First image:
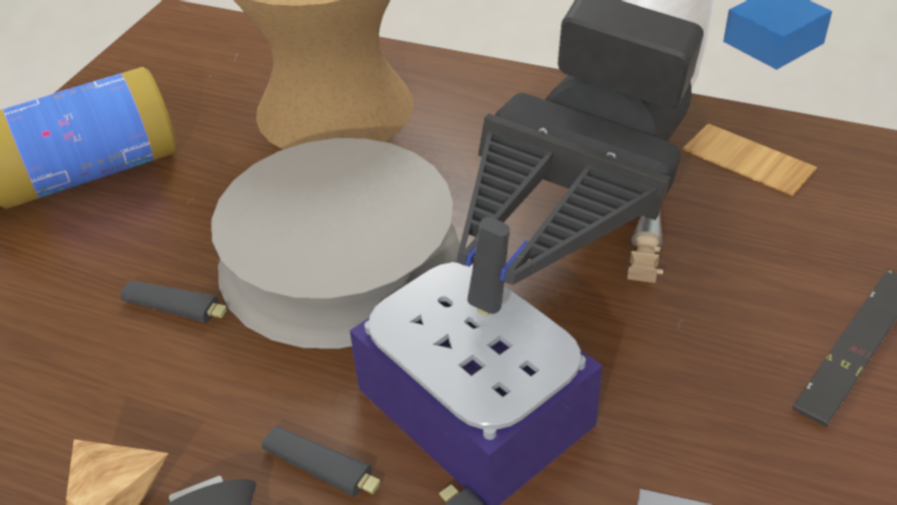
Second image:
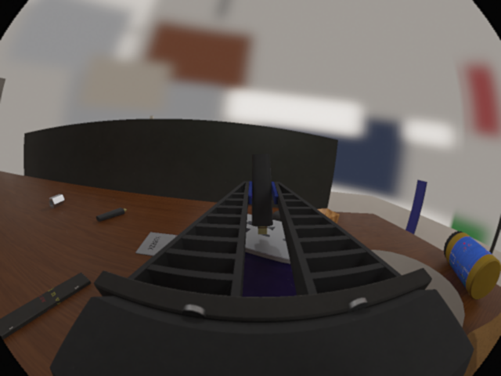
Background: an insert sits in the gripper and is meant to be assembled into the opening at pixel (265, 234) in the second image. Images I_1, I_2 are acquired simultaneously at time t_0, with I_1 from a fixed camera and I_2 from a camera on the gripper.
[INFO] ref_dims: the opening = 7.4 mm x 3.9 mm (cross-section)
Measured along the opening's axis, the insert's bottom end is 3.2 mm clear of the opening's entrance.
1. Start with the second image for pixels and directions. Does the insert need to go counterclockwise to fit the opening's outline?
No
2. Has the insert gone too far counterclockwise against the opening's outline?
Yes
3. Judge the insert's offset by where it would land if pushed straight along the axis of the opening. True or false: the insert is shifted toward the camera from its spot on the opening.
True
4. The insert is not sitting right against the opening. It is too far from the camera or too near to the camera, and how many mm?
Too near to the camera, by 5.4 mm.
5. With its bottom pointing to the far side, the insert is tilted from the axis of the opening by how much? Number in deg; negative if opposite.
-2.5
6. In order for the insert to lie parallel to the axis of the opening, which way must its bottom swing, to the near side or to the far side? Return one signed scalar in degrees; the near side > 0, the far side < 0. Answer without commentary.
-2.5
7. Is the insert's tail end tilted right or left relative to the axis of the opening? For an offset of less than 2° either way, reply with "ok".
Left
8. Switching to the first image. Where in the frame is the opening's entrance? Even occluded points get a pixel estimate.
[471, 323]
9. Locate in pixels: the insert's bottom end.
[483, 311]
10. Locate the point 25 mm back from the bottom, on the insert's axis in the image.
[488, 275]
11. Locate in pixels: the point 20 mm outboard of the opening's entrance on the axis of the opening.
[470, 289]
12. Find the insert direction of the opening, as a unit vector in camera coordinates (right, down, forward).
[0.04, 0.72, 0.69]
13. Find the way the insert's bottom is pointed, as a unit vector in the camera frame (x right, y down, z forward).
[-0.05, 0.64, 0.77]
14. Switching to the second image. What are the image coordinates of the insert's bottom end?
[262, 233]
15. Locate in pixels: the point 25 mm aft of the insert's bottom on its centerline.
[261, 198]
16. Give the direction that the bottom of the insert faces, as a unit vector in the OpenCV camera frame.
[0.03, 0.99, 0.12]
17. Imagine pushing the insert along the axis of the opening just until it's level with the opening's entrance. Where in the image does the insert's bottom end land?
[261, 237]
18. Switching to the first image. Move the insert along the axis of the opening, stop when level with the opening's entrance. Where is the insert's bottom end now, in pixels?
[483, 316]
